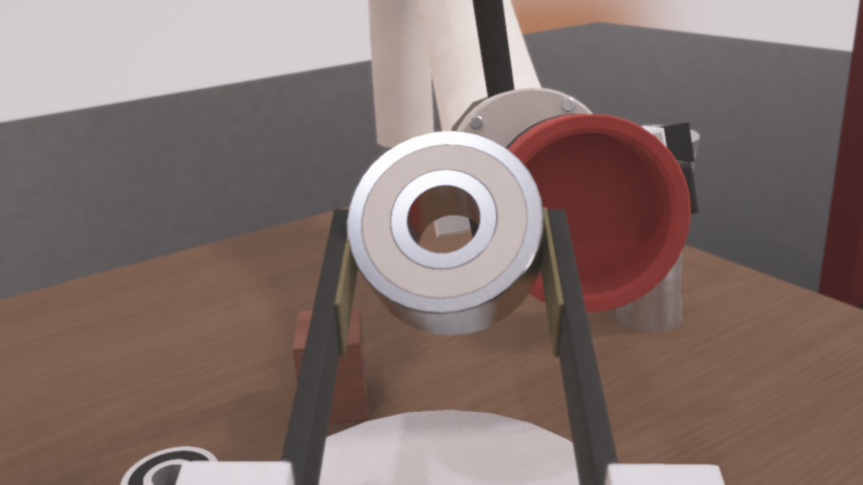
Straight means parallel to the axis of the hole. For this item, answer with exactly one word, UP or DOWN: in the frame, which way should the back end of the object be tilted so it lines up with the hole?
DOWN

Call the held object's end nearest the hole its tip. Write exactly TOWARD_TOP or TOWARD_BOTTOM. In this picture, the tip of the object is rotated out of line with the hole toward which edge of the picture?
TOWARD_BOTTOM

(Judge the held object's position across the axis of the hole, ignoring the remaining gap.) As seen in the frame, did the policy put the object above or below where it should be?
Below

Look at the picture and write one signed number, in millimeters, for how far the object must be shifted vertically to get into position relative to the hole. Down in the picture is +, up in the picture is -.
-4 mm

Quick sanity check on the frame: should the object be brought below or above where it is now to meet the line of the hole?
Above

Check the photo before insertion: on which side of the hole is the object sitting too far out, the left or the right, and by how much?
The left, 30 mm

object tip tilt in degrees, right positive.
7

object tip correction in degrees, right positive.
-7
